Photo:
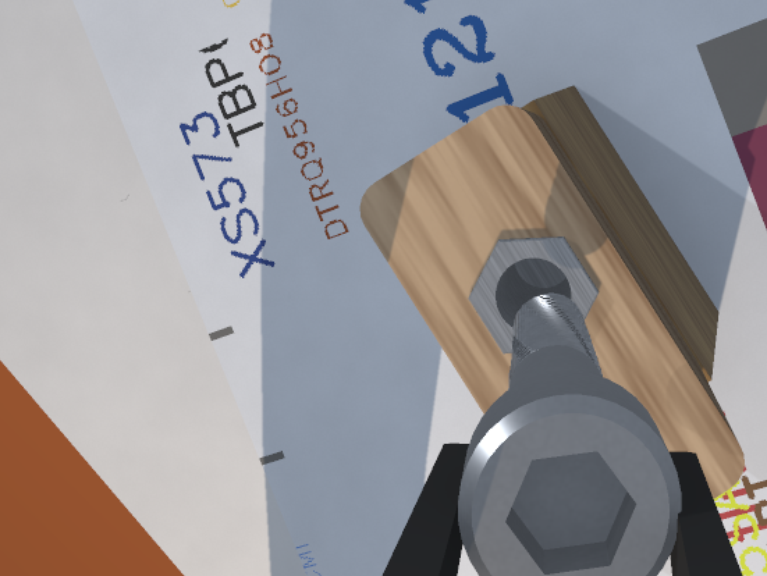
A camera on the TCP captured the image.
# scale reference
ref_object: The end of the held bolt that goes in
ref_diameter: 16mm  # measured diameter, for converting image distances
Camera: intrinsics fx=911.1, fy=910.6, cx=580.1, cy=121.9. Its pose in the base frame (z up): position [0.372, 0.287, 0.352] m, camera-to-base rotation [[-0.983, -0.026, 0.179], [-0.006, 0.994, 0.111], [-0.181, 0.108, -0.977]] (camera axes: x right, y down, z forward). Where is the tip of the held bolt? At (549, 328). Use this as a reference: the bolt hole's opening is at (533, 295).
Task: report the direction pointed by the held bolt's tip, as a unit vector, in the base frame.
[0.24, 0.14, -0.96]
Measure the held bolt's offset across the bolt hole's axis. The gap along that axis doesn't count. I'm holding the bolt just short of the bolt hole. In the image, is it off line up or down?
down
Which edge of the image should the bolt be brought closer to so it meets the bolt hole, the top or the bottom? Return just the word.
top
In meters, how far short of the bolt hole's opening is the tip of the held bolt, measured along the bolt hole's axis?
Can't tell exactly when looking along the axis: about 0.0070 to 0.0300 m. A look from the side would settle it.
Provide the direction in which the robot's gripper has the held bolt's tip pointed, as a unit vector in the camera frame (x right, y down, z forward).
[-0.06, 0.02, 1.00]
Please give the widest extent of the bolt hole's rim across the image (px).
76 px
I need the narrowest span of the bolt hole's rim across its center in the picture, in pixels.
75 px
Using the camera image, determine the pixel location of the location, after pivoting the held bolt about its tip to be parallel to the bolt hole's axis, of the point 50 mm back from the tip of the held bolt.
(539, 395)
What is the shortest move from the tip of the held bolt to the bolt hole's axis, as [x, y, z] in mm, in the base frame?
[4.1, -4.8, 0.2]
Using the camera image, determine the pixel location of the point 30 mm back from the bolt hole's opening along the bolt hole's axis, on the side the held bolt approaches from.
(525, 323)
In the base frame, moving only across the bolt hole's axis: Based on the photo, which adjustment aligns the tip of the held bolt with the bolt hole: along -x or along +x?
+x
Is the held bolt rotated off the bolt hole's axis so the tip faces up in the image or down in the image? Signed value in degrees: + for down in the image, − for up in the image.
1
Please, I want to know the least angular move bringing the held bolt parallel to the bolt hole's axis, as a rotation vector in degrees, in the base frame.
[-1, 3, 0]
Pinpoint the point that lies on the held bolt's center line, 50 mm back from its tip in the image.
(556, 390)
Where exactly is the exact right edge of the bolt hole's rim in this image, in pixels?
(571, 295)
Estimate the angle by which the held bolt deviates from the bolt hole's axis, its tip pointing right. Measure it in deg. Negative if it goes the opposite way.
-3
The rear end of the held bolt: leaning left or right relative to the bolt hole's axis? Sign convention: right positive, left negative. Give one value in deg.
3
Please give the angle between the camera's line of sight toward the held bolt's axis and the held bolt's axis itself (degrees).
11 degrees
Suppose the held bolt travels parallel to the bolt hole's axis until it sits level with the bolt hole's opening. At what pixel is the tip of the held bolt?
(551, 317)
